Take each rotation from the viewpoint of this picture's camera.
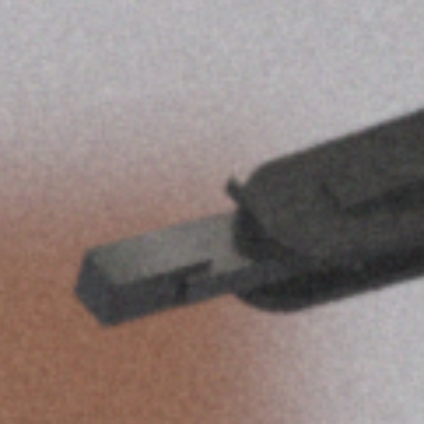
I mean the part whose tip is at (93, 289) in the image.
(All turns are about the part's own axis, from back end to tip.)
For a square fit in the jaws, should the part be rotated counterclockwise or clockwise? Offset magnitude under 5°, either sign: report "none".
clockwise
